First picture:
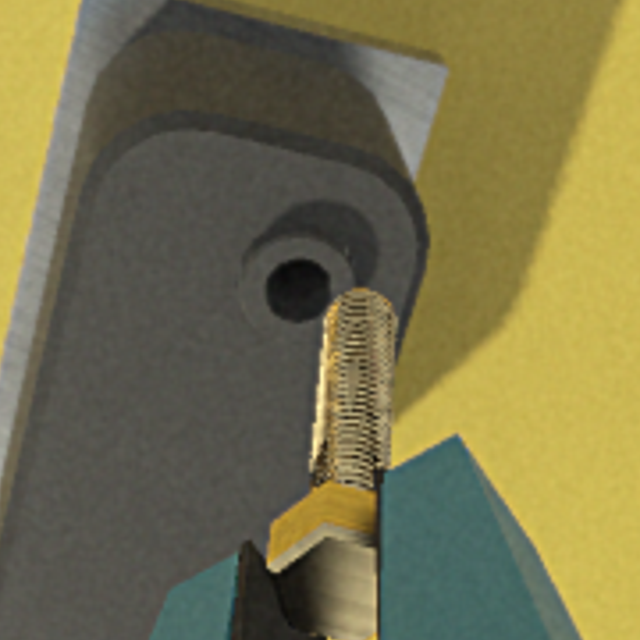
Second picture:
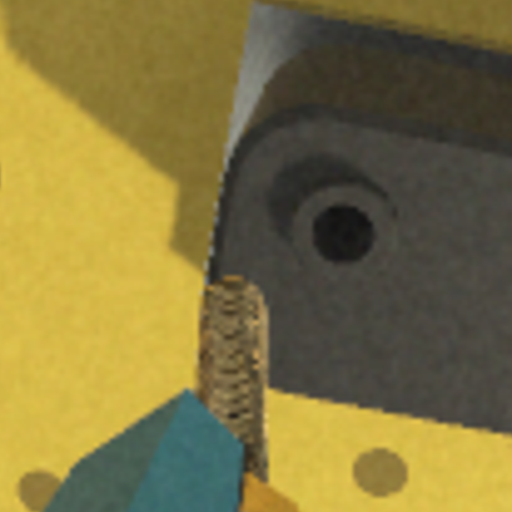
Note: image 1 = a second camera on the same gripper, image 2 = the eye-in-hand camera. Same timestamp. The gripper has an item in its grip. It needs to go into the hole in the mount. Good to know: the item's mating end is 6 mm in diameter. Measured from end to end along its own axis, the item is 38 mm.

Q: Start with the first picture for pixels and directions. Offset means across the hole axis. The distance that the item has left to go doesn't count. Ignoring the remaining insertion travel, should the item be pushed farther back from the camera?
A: Yes.

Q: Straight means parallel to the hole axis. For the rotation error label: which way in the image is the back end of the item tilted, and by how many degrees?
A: Left, 9°

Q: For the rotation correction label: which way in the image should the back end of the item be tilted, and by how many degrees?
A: Right, 9°

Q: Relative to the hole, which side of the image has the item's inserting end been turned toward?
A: Right

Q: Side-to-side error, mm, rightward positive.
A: 4.9 mm

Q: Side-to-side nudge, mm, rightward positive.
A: -4.9 mm

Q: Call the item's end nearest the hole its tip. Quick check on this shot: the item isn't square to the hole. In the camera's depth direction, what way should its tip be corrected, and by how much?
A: Away from the camera, 4°

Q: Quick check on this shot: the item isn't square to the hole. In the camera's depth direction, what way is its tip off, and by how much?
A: Toward the camera, 4°

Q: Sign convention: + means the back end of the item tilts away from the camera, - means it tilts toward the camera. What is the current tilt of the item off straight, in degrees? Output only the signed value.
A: +4
